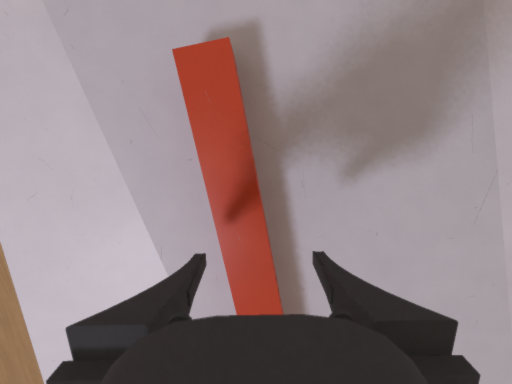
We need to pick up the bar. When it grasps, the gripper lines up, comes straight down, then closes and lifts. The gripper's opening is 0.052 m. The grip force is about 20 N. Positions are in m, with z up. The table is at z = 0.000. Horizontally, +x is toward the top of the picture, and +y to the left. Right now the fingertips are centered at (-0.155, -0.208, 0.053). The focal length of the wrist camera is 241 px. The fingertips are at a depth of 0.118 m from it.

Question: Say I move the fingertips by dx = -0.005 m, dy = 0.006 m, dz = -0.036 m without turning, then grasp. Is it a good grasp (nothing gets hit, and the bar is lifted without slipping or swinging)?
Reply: Yes
